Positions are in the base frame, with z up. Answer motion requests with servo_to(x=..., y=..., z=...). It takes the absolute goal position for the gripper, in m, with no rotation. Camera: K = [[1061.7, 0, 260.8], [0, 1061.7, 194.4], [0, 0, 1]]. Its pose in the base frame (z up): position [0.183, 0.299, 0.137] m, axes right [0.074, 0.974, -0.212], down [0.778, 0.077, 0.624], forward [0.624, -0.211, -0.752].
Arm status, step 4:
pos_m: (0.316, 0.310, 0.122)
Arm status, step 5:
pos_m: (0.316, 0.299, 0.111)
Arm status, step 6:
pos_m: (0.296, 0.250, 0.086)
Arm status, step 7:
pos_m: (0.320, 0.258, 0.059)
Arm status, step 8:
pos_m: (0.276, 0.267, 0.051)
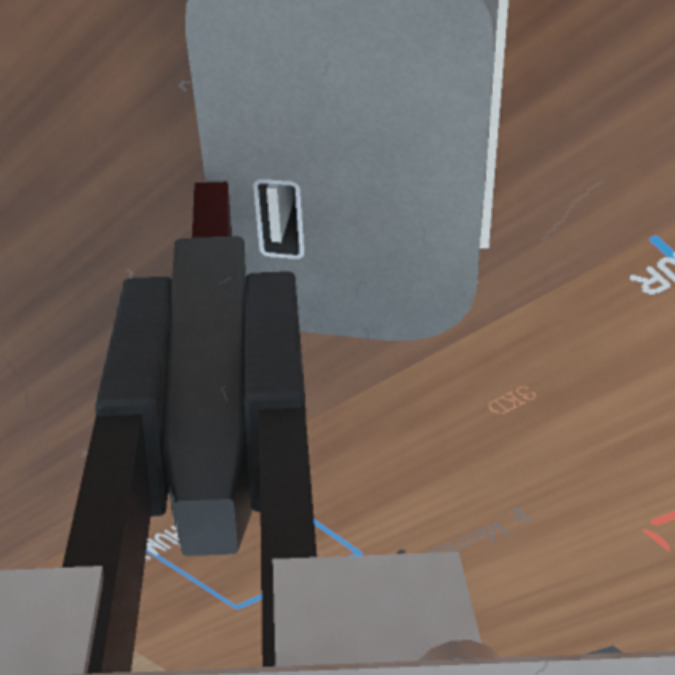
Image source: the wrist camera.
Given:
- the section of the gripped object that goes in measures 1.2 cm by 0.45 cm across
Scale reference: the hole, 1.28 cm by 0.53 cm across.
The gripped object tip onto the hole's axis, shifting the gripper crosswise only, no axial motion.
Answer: servo_to(x=0.279, y=0.275, z=0.051)

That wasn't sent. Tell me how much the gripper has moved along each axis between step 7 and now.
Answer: (-0.044, 0.009, -0.008)

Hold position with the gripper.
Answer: servo_to(x=0.276, y=0.267, z=0.051)
